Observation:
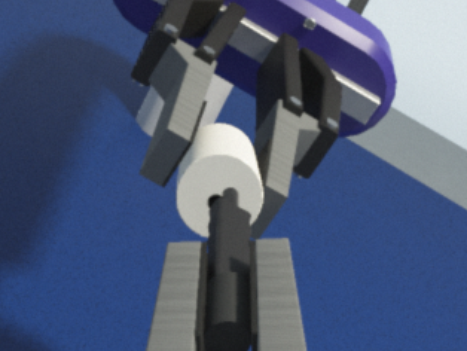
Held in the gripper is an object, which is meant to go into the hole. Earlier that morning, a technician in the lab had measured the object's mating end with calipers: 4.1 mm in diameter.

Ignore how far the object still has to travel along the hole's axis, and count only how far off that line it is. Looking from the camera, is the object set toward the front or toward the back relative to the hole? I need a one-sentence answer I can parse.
It is set toward the front.
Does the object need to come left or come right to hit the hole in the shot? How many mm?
Left, 3.8 mm
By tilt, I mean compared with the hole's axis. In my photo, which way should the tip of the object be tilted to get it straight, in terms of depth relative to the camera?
Away from the camera
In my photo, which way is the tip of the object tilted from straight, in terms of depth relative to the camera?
Toward the camera
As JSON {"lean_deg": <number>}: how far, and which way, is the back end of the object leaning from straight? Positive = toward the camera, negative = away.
{"lean_deg": -15.3}
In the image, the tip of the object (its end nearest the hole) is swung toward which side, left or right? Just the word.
right
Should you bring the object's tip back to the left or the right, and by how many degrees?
The left, 3.2°
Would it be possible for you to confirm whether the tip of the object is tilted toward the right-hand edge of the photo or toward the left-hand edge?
It is tilted toward the right-hand edge.
